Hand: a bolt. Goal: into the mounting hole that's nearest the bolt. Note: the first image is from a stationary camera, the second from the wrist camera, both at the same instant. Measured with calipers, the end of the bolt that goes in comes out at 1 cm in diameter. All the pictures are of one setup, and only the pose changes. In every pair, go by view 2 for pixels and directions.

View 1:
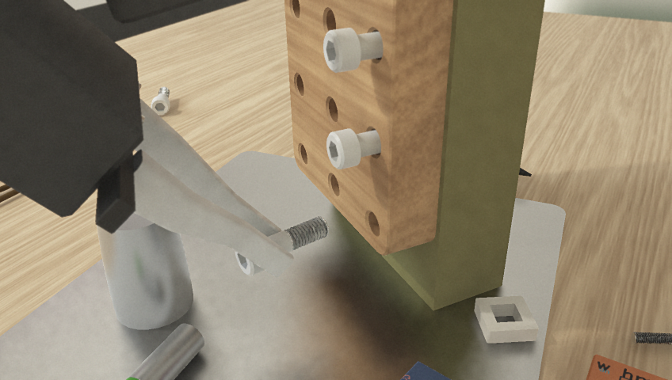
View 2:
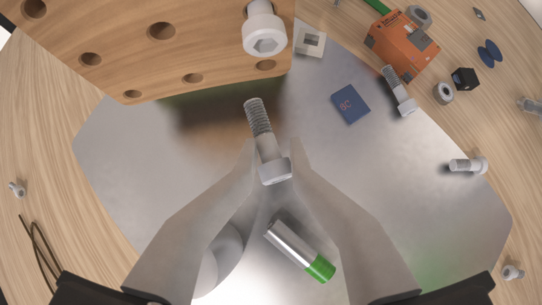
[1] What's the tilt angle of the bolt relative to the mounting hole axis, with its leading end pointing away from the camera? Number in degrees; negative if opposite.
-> 0

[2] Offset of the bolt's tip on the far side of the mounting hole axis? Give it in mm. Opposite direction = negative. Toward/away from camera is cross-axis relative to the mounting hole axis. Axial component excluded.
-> 1

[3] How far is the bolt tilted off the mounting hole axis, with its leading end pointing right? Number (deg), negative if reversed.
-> -11

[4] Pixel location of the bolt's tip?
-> [252, 102]

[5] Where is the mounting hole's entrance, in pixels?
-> [266, 66]

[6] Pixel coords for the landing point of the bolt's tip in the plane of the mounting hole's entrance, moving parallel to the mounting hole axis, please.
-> [248, 69]

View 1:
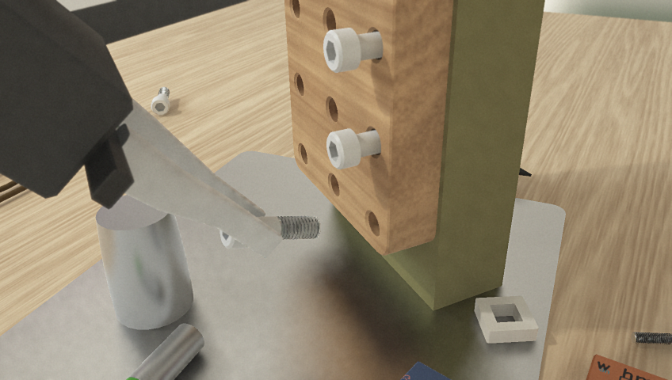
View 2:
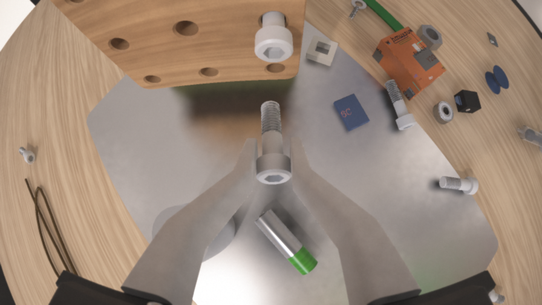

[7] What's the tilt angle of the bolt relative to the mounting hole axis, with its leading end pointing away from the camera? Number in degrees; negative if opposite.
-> 17

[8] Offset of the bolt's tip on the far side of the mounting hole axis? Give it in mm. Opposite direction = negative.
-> -5

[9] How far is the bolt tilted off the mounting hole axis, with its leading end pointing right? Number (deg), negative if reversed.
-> -2

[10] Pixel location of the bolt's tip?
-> [270, 106]

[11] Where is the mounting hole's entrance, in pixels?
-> [275, 69]

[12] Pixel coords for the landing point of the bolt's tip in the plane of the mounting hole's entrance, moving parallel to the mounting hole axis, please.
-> [270, 65]
